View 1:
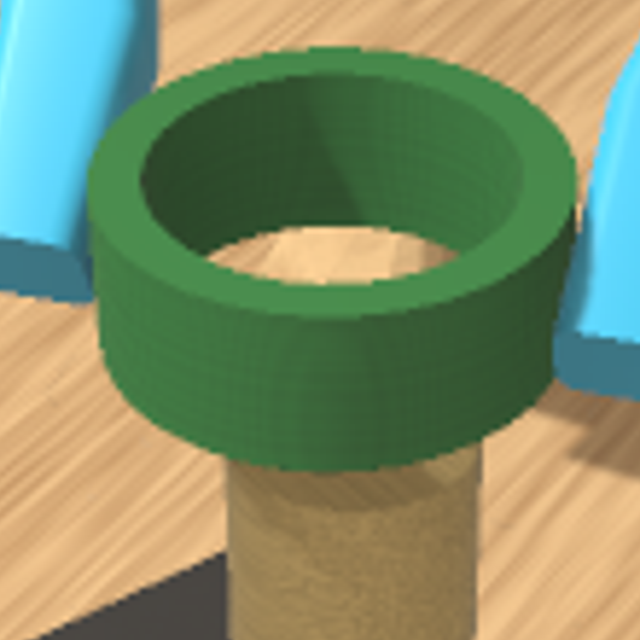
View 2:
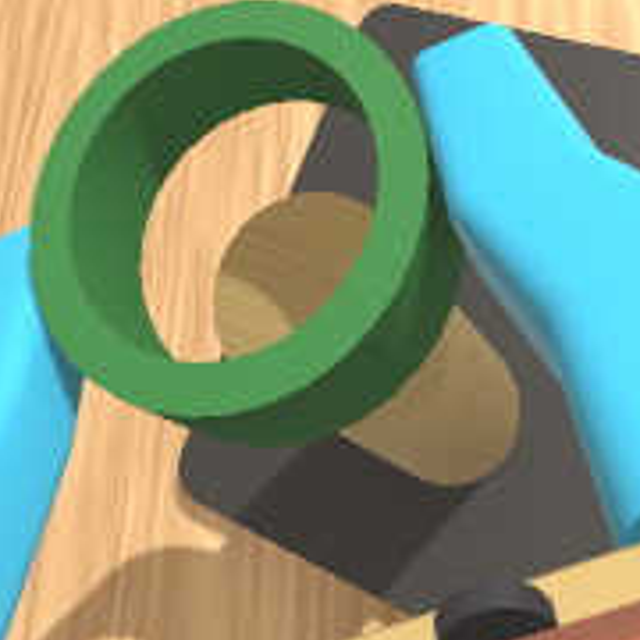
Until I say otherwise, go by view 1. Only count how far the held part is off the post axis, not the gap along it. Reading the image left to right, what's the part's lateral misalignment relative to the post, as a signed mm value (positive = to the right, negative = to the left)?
-1.5 mm
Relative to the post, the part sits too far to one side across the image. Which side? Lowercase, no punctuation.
left
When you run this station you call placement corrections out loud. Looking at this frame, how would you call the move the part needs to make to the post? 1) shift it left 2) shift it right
2
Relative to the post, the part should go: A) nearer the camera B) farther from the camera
B
